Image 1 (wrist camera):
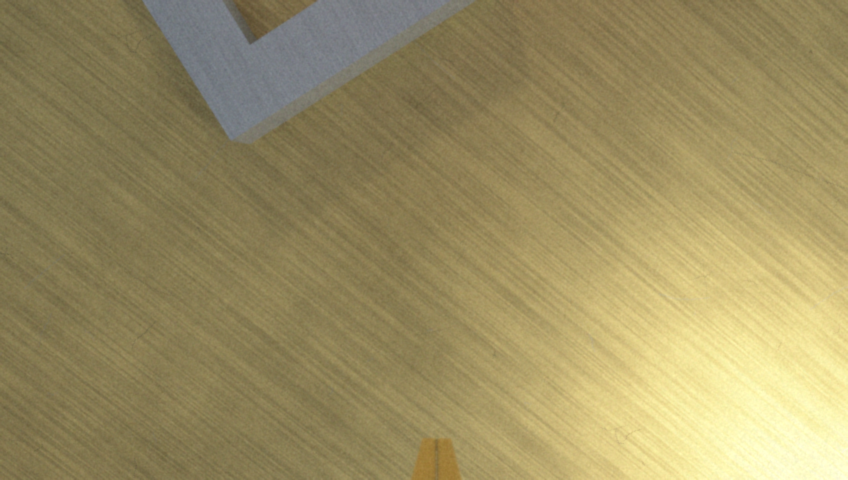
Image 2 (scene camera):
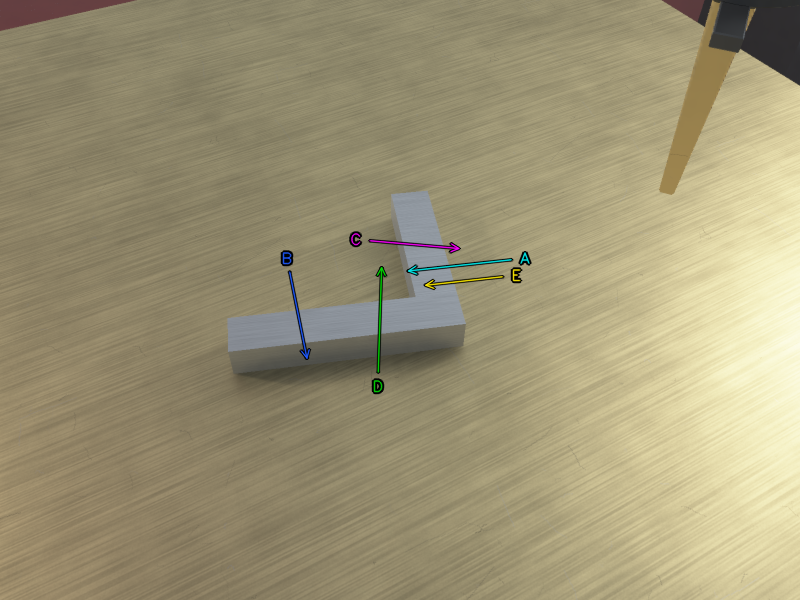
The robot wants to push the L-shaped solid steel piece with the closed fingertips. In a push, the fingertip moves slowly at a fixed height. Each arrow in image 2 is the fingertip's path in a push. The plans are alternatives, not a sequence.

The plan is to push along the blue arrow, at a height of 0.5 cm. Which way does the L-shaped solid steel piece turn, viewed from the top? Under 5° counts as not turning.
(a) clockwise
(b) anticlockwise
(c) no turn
b

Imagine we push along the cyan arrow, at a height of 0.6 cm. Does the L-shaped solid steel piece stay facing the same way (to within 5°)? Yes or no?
No
